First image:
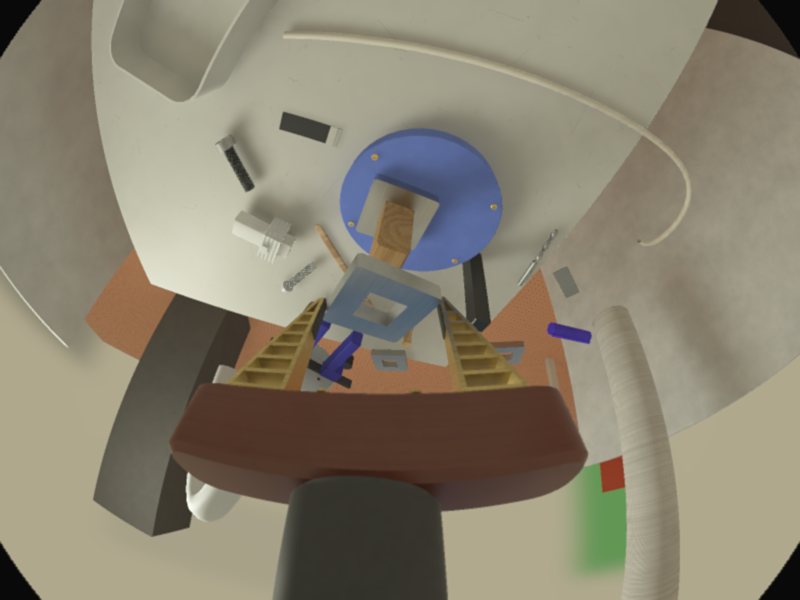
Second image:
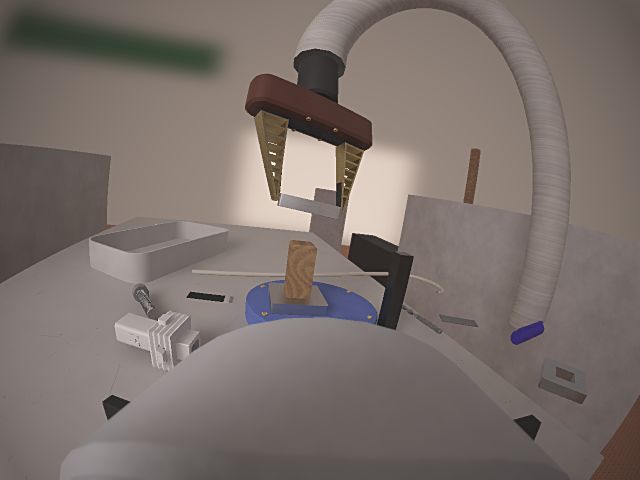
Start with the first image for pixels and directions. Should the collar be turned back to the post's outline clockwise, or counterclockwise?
counterclockwise

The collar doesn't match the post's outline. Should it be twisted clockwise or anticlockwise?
anticlockwise

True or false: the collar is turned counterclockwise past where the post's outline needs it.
False

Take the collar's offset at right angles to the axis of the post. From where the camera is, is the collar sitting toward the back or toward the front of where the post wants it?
back

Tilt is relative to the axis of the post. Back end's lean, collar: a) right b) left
a

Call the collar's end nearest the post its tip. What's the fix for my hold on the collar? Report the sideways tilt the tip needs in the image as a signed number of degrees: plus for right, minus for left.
5.7°

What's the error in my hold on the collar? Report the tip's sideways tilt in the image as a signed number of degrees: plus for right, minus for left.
-5.7°

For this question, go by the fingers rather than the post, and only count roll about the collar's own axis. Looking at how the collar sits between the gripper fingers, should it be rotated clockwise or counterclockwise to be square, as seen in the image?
Counterclockwise
